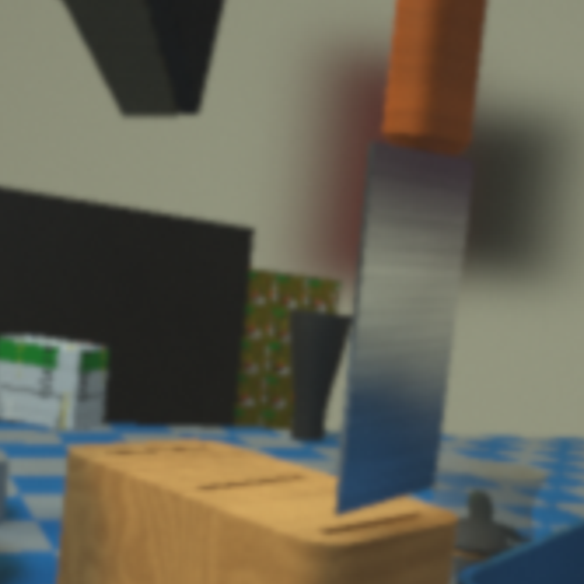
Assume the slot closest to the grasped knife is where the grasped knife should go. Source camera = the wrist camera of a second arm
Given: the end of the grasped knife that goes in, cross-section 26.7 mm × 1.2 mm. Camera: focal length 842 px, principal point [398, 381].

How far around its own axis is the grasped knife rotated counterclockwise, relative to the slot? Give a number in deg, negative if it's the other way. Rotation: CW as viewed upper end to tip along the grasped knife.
0
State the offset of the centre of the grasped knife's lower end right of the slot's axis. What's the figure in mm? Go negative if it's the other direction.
1
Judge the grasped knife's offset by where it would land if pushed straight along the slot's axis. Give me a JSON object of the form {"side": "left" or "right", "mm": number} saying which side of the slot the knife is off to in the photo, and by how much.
{"side": "right", "mm": 1}
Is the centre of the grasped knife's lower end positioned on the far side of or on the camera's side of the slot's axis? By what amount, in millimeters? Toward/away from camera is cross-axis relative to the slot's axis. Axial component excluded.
Unclear from this view: somewhere between 6 mm to the camera's side and 5 mm to the far side. I'd look again from closer, or from another side.
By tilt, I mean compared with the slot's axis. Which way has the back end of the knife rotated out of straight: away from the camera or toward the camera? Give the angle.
Toward the camera, 7°
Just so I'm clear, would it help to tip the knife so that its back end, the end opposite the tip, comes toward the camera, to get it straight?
No
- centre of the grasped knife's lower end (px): [387, 500]
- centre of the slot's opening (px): [376, 522]
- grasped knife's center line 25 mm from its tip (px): [402, 364]
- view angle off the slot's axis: 76°
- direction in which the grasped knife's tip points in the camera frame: [-0.11, 0.97, 0.20]
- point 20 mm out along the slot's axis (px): [389, 414]
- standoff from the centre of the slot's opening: 5 mm
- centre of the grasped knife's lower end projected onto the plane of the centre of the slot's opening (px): [384, 525]
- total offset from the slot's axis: 2 mm
